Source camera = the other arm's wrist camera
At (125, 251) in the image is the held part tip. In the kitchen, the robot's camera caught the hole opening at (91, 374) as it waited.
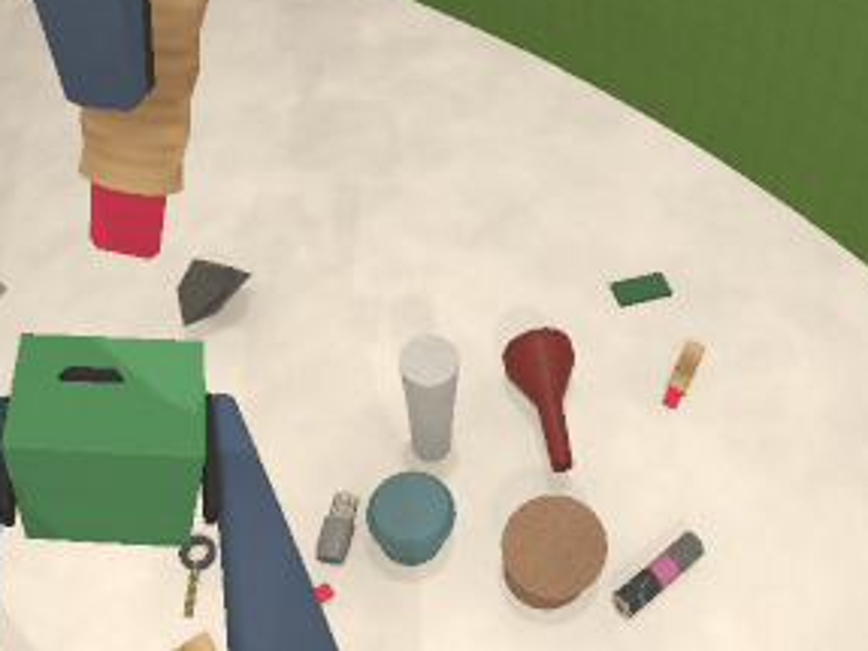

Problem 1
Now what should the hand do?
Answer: Tilt the held part's rear end 3° to the left, pivoting on its tip. Roll it 10° anticlockwise, as seen from its rear end. Shift the held part 5.1 mm to the left and 1.4 mm toward the viewer. Then guide it straight in.
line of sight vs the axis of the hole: 37°

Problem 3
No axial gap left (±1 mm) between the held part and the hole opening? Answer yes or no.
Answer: no
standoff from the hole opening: 23.8 mm
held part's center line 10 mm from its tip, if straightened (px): (125, 189)
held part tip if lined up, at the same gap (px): (84, 260)
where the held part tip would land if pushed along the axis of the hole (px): (125, 365)
